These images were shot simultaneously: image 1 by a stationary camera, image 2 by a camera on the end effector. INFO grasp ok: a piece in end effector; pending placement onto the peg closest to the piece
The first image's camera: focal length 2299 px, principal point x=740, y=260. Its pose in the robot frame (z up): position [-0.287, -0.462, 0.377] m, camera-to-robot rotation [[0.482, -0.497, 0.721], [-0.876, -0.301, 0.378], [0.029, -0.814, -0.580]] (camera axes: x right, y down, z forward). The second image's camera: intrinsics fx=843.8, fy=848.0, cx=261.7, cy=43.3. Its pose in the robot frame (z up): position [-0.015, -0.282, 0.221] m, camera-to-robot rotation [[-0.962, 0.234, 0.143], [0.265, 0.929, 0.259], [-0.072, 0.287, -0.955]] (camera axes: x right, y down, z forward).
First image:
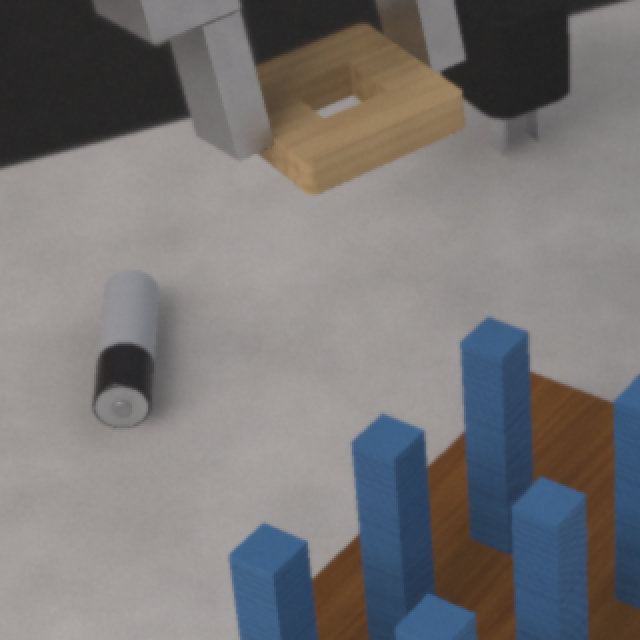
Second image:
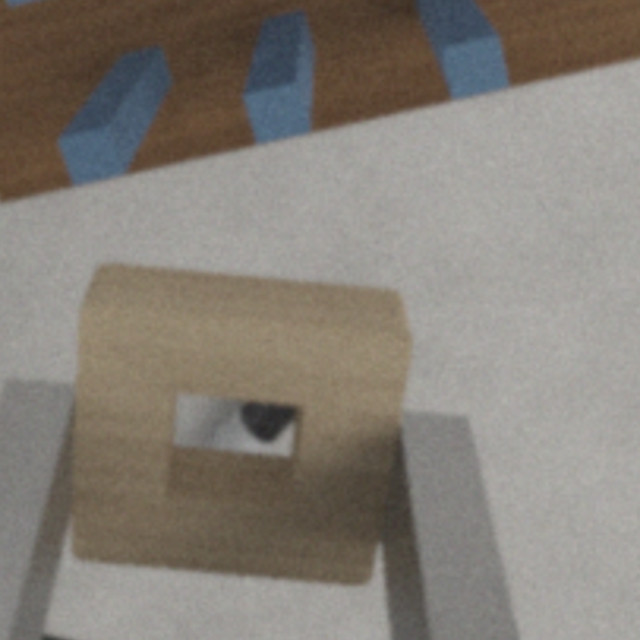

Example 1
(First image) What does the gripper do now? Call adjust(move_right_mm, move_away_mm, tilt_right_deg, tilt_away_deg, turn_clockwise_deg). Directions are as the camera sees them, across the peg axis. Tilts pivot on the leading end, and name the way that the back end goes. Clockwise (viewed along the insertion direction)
adjust(4.3, -7.0, 3, 1, -21)
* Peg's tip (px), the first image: x=388, y=436
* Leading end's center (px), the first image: x=341, y=123
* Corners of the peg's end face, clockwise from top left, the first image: x=351, y=441, x=382, y=413, x=424, y=430, x=394, y=459
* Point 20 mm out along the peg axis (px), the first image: x=382, y=361
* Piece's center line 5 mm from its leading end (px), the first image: x=338, y=102
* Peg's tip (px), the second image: x=276, y=114
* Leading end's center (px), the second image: x=237, y=402
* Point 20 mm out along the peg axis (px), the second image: x=270, y=155
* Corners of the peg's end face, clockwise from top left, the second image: x=243, y=95, x=296, y=83, x=309, y=133, x=257, y=145
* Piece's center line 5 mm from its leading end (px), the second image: x=234, y=433
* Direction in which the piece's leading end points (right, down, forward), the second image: [0.02, -0.30, 0.95]
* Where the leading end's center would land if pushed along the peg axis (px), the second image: x=273, y=151
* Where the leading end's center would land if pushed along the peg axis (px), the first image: x=366, y=417
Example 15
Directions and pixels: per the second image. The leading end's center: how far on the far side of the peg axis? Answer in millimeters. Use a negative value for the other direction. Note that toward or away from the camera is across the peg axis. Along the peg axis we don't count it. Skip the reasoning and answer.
8
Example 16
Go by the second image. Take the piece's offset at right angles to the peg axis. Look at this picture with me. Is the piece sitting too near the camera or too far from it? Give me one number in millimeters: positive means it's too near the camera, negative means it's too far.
-8 mm
